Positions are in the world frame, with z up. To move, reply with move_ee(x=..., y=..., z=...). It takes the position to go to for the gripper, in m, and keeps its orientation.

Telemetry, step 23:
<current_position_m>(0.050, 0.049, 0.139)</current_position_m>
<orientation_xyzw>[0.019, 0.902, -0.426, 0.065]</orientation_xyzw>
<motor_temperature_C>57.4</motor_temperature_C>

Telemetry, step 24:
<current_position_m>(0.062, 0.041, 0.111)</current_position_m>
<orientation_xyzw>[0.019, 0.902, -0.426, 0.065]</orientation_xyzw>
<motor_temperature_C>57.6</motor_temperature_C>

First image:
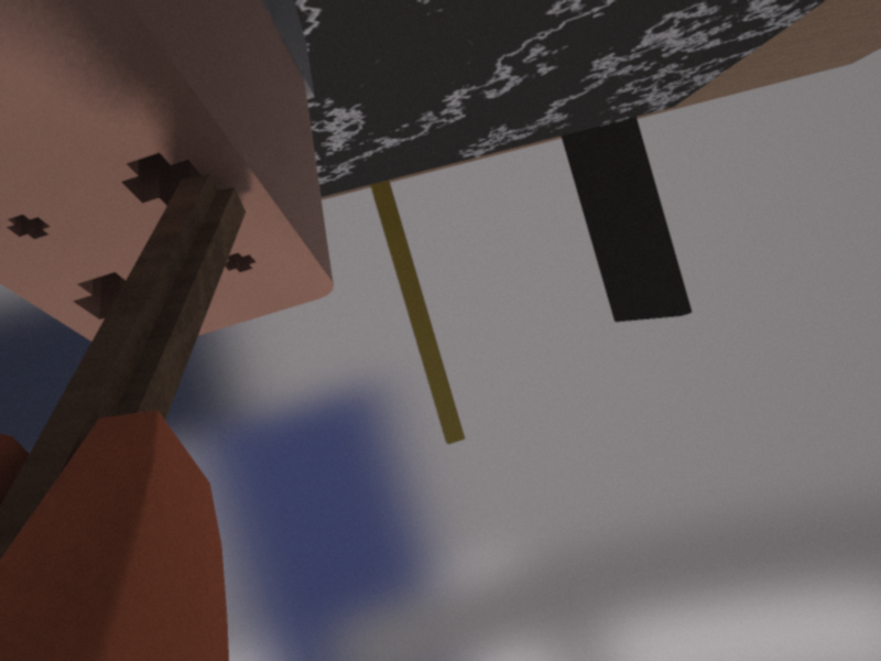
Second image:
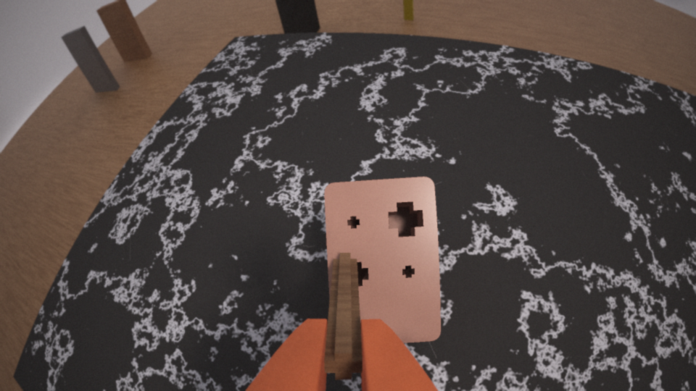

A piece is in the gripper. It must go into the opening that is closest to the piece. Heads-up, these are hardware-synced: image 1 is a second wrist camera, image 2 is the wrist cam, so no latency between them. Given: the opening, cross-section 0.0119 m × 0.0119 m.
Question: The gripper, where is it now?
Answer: (0.062, 0.041, 0.111)
